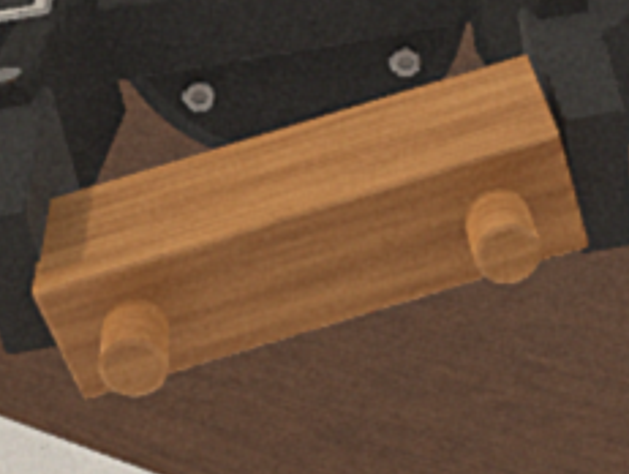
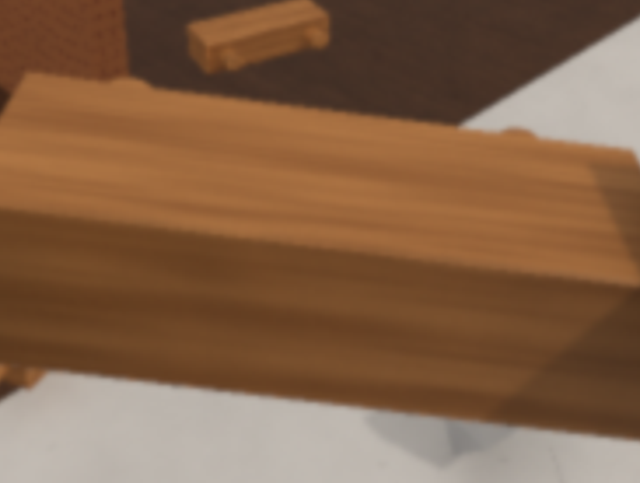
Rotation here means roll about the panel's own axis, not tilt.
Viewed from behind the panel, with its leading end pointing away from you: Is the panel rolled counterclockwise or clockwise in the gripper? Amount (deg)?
clockwise, 8°
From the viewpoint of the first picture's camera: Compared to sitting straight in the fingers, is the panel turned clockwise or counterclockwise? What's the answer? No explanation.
counterclockwise
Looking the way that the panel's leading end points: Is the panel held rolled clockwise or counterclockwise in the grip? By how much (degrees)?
clockwise, 8°
